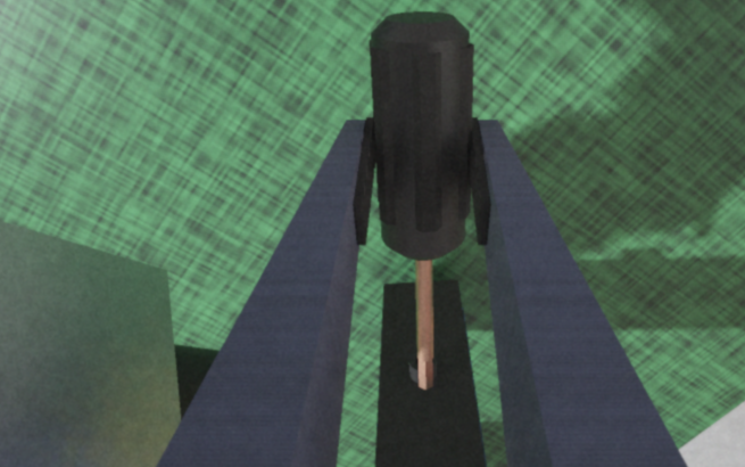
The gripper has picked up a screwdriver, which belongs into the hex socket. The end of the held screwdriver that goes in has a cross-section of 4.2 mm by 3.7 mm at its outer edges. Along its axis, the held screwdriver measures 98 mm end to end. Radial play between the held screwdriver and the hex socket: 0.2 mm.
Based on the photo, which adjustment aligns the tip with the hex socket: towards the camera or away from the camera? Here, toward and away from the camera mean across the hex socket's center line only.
away
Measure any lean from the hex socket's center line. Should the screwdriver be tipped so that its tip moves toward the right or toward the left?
Its tip should move toward the right.
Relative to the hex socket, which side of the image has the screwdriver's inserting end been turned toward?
Left
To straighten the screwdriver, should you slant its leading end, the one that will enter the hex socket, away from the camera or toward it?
away
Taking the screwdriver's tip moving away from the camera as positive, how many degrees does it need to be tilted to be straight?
2°
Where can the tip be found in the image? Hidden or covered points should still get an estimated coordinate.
(425,384)
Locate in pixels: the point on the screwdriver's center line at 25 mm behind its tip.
(424,309)
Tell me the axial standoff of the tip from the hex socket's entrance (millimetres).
3.5
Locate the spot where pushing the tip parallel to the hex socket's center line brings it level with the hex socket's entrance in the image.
(426,393)
